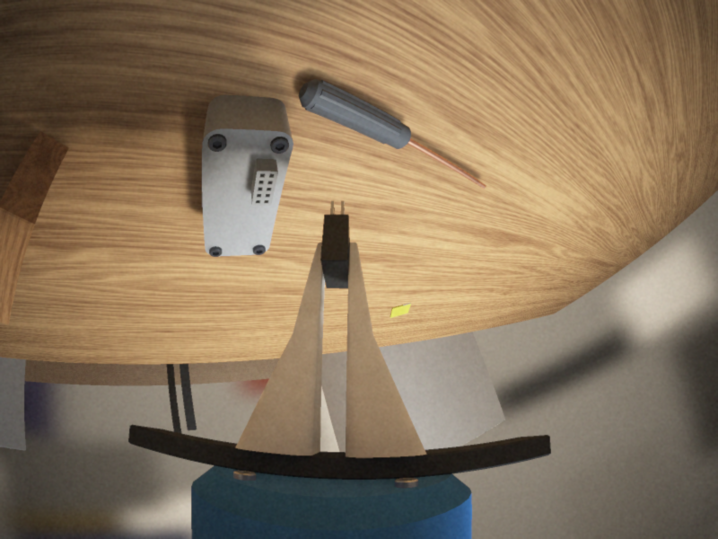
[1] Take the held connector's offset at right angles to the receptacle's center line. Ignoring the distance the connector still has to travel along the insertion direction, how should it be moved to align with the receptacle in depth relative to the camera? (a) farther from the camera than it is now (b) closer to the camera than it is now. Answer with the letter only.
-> b
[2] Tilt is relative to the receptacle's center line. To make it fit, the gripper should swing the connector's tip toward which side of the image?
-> Left
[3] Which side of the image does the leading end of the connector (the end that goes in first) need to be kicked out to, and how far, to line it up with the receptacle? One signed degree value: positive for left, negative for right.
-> 16°
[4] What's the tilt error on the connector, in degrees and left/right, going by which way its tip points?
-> 16° right
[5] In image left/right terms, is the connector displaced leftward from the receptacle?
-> No
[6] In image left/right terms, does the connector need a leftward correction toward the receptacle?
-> Yes
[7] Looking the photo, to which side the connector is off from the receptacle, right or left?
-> Right
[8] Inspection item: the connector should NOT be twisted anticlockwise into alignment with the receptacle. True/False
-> True
